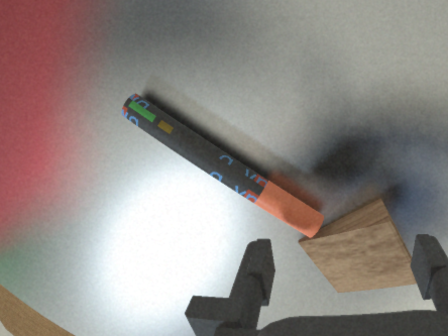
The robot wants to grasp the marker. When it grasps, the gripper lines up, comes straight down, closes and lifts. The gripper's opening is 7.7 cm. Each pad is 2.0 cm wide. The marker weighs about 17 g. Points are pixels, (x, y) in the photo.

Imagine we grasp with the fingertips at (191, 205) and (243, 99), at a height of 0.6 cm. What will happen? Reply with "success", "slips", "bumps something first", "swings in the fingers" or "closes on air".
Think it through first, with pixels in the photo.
Way in: clear.
The fingers overlap it by 1.0 cm from their tips.
Width at the pads: 1.6 cm
Once gripped, the pads press on it head-on.
Weight: about 17 g
Center of mass: (219, 164), 0.5 cm horizontally from the middle of where it's gripped
The pads can hold that.
Answer: success
